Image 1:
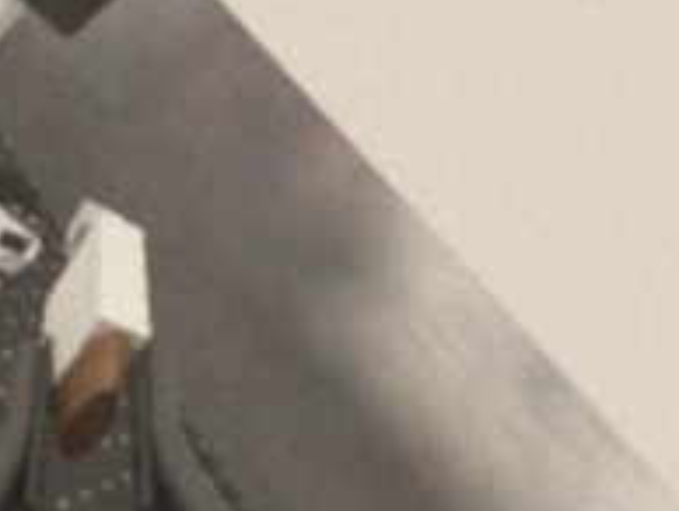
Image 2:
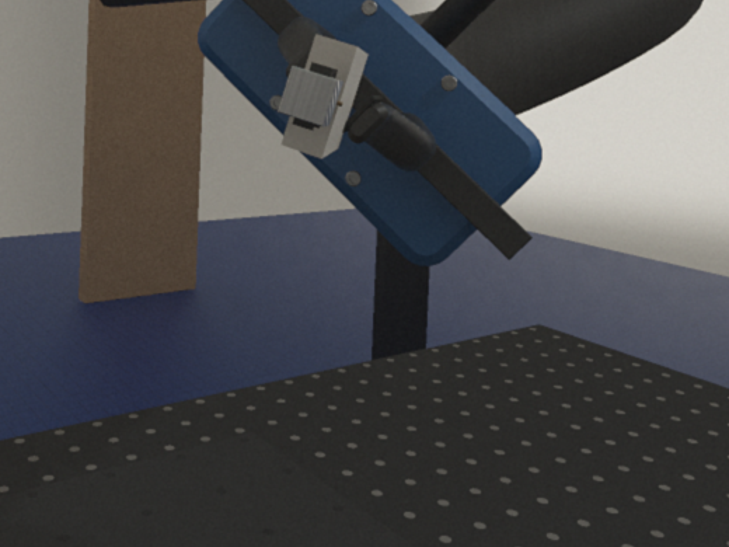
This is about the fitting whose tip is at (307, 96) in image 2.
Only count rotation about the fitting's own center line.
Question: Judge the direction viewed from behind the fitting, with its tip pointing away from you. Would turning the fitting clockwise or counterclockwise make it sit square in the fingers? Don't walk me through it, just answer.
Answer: counterclockwise
